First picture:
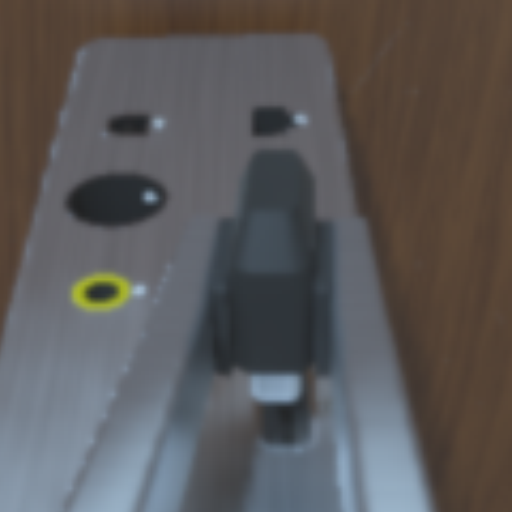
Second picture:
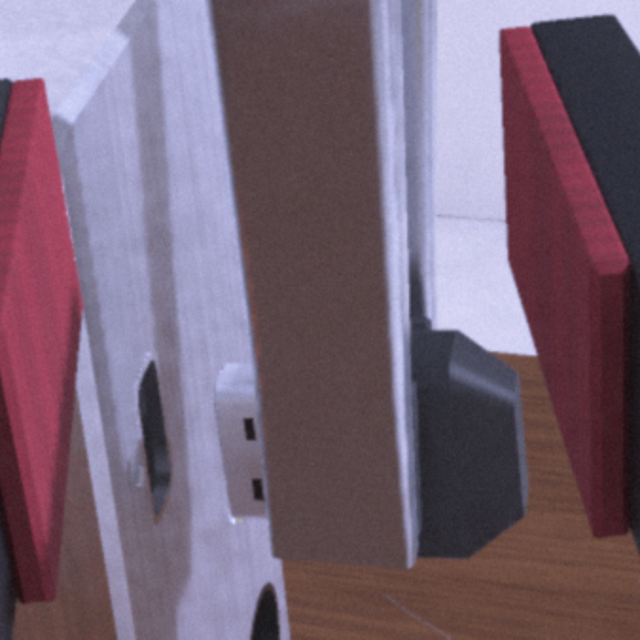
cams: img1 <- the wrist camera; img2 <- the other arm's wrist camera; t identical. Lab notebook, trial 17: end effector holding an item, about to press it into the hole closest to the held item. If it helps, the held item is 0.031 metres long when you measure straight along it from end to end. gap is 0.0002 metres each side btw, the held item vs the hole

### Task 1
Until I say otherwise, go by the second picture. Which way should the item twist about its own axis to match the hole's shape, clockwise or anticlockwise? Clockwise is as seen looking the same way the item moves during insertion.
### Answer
Anticlockwise
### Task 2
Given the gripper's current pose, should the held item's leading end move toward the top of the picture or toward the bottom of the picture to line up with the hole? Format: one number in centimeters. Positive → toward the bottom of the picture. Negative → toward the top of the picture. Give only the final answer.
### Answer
0.0
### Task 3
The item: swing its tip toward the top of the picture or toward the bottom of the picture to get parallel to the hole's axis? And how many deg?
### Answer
Up, 2°
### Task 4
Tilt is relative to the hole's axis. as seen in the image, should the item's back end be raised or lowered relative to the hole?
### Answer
it should be lowered.
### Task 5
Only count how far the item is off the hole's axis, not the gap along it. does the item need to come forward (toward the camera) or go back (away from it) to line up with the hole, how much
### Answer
forward, 1 mm
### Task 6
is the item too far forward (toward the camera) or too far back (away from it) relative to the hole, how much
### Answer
too far back, 1 mm
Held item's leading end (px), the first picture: (278, 362)
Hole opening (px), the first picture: (285, 406)
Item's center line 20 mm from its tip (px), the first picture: (275, 249)
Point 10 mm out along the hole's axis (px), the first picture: (284, 354)
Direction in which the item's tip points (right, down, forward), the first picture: [0.01, 0.91, 0.42]
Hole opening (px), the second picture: (154, 437)
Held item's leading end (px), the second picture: (228, 441)
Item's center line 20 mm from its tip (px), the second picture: (414, 443)
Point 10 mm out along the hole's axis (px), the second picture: (245, 441)
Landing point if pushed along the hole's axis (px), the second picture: (157, 438)
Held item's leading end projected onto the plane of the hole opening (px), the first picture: (279, 403)
